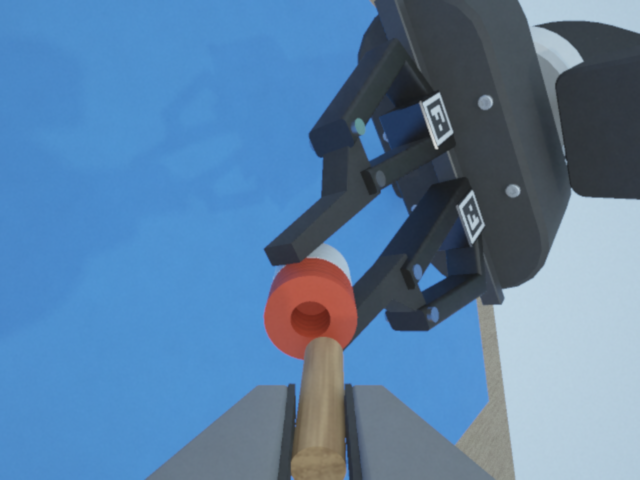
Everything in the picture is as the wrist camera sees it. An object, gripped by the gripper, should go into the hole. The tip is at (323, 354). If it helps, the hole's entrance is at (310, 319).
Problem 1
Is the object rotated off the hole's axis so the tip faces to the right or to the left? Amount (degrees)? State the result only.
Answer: Right, 2°
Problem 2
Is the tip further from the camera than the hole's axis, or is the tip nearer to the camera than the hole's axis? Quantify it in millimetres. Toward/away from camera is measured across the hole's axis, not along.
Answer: Further, 6.8 mm
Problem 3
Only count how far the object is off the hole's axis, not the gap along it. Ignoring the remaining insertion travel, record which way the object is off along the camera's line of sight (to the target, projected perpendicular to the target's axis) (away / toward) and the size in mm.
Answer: Away, 6.8 mm
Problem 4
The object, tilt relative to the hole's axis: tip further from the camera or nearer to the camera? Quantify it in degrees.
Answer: 0°
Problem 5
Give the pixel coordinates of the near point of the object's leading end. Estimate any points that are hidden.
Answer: (324, 336)
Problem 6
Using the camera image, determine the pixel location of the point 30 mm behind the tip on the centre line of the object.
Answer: (318, 465)
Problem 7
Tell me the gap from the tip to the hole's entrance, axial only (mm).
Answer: 2.4 mm
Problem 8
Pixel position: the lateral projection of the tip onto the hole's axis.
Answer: (310, 325)
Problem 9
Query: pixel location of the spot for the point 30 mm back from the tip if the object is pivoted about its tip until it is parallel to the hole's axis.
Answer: (325, 465)
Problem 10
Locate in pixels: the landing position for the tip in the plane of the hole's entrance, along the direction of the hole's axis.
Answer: (323, 348)
